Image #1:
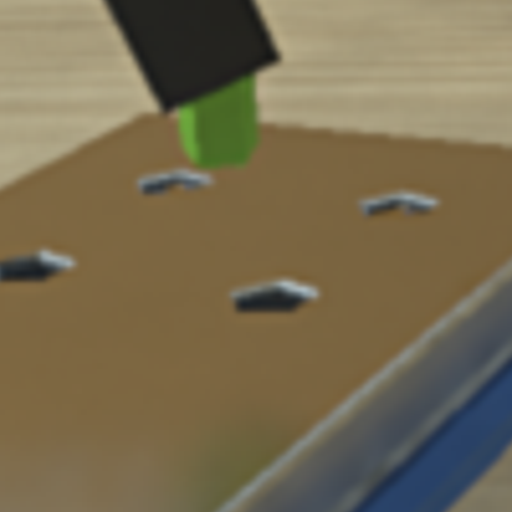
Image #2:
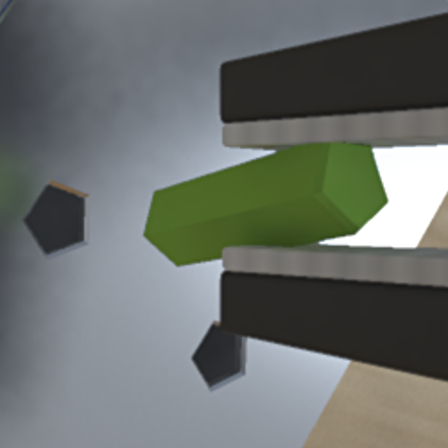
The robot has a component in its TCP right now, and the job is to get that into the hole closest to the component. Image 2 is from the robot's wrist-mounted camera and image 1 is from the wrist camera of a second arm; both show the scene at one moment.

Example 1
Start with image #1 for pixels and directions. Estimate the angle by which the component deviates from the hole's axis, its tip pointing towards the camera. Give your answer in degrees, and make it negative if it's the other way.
-14
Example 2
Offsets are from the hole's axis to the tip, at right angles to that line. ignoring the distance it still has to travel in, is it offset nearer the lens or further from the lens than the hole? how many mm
nearer the lens, 1.1 mm
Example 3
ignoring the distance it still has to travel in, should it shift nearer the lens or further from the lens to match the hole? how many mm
further from the lens, 1.1 mm
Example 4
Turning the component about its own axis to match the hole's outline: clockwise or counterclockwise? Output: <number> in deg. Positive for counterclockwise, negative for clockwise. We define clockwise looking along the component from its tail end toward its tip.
-13
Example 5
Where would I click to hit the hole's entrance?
(271, 297)
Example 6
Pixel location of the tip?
(221, 152)
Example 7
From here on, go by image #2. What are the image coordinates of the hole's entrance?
(60, 219)
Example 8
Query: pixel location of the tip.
(172, 226)
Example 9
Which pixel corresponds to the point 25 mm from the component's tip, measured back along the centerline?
(345, 183)
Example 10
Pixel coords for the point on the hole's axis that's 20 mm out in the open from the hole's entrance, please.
(147, 234)
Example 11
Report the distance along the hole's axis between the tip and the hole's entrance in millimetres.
18.8 mm
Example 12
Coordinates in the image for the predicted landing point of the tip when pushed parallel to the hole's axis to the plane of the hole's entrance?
(88, 214)
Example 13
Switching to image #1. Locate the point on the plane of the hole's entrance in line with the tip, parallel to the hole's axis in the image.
(236, 304)
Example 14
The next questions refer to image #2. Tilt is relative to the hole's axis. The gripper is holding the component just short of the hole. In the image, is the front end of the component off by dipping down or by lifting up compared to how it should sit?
down
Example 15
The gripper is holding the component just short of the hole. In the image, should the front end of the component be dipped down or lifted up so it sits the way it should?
up
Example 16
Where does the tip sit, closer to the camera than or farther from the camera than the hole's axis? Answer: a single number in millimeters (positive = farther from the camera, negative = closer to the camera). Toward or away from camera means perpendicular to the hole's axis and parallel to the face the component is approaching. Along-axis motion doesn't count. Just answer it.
4.2
